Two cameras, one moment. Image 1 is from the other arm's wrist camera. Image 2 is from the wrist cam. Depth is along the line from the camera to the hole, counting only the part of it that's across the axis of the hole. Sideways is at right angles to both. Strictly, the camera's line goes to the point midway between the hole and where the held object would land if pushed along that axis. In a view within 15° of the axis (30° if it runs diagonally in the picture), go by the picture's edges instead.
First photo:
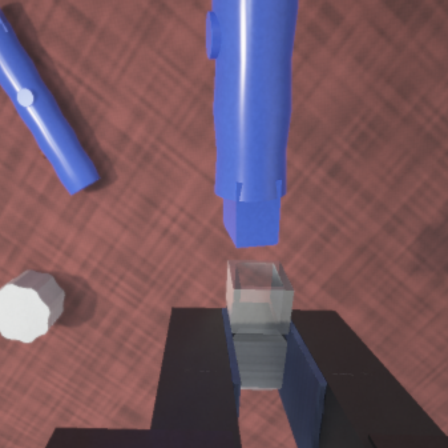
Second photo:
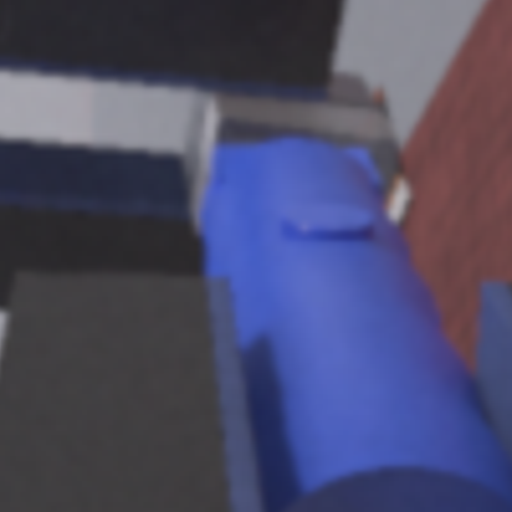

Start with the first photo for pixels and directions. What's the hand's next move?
Tilt the grasped piece's tail end 3 degrees right and 3 degrees farther from the camera, pivoting on its leading end. Roll it 7 degrees clockwise, as seen from its tail end. Move the grasped piece 2 mm right and 3 mm farther from the camera. Then slide it straight in.

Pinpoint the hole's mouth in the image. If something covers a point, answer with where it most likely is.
(258, 273)

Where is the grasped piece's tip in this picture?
(249, 235)

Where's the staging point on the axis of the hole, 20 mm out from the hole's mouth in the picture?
(267, 170)

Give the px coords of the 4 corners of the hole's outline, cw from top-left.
(236, 262), (273, 263), (283, 286), (241, 286)

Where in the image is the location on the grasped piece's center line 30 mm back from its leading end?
(253, 48)

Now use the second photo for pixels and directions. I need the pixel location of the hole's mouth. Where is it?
(298, 188)

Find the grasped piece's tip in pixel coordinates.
(285, 188)

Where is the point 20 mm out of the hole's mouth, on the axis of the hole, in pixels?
(330, 271)

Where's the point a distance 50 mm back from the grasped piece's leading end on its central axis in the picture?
(353, 424)

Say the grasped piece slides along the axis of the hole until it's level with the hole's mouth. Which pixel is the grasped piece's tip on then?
(273, 155)

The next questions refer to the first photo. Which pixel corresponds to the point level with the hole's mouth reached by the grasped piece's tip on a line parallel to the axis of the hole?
(245, 278)

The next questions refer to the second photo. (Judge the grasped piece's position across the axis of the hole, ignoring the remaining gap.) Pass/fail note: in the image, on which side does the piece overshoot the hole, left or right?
Left

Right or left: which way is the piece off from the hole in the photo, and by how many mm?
Left, 1 mm
